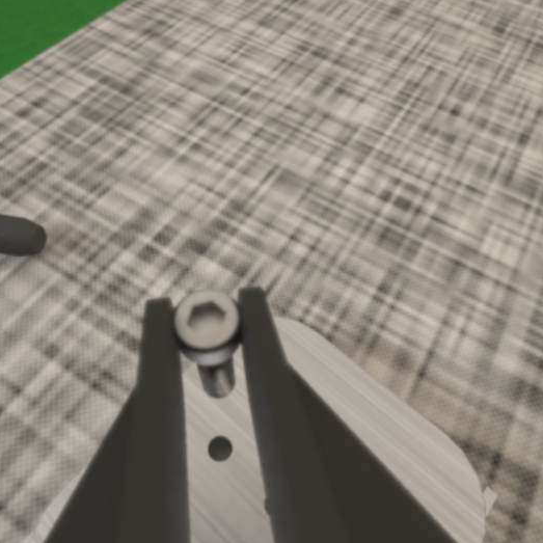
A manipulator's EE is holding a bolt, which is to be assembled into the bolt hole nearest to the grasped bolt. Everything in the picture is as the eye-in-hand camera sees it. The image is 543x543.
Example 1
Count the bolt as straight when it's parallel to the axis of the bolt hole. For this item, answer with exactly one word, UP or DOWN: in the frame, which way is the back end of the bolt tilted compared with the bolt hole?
DOWN

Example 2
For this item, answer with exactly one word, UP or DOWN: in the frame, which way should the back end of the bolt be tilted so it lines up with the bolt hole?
UP

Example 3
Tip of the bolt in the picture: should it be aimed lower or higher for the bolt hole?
lower

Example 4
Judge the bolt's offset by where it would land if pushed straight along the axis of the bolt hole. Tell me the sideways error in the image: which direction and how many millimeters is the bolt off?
Right, 1.2 mm
